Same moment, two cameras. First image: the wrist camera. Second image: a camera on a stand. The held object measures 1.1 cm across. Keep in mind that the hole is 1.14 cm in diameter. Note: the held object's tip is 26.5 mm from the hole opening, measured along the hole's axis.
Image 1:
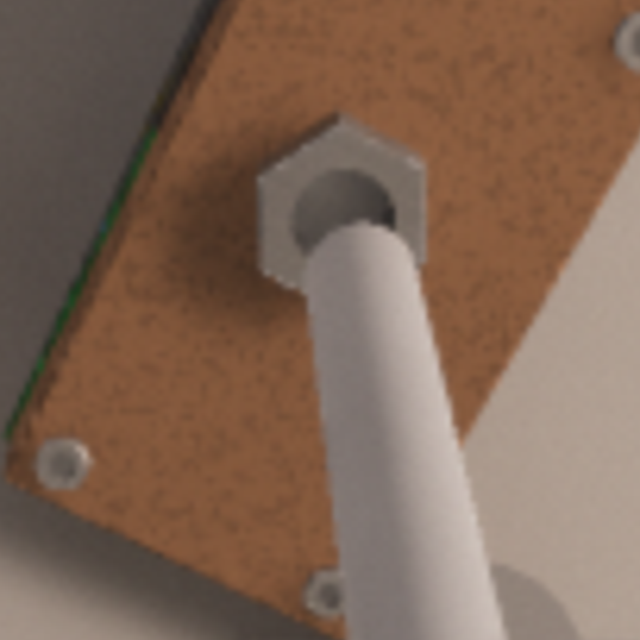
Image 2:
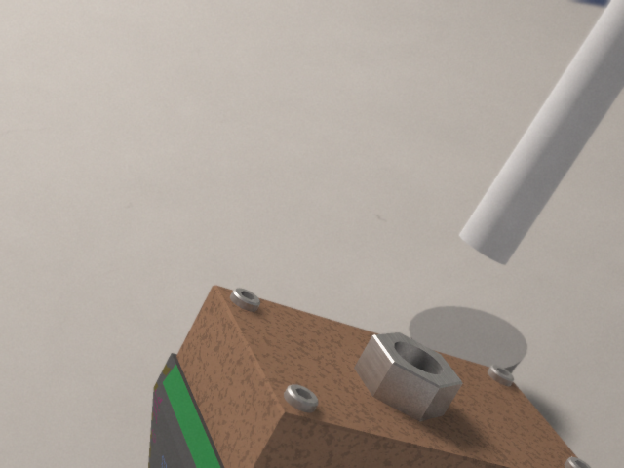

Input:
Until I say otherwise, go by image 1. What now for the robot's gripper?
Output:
Swing the held object's rear end 5.6 deg toward the top of the picture, pivoting on its tip. Then slide it straight in.
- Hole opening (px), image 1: (343, 221)
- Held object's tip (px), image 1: (360, 277)
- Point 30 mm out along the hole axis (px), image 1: (362, 285)
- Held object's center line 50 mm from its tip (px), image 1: (396, 478)
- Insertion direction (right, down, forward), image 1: [0.01, -0.46, 0.89]
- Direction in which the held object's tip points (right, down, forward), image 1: [0.02, -0.54, 0.84]
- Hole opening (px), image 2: (418, 358)
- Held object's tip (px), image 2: (482, 249)
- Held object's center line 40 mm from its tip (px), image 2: (596, 75)
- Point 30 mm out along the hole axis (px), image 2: (491, 234)
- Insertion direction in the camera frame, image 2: [-0.46, 0.84, 0.29]
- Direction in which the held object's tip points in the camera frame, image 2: [-0.51, 0.83, 0.21]
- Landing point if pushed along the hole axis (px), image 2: (418, 358)
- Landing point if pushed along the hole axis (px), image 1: (343, 221)
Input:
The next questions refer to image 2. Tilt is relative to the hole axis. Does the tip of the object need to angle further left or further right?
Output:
Further right
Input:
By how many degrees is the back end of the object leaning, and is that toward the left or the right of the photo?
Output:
2.6°, toward the right.
